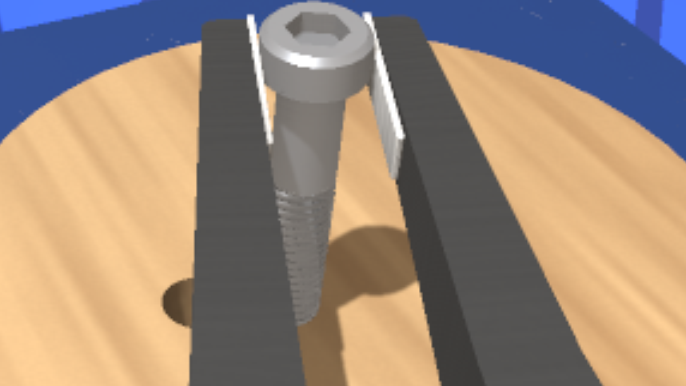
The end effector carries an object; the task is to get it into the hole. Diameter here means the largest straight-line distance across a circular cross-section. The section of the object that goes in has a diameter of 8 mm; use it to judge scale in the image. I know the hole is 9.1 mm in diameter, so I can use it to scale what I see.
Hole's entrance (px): (198, 302)
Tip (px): (287, 305)
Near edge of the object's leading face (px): (285, 327)
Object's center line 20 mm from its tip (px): (301, 185)
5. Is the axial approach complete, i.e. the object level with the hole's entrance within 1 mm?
Yes
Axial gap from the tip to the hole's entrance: 0 mm
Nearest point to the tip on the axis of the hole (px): (198, 301)
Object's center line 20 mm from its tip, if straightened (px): (304, 185)
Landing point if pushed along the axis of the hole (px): (287, 307)
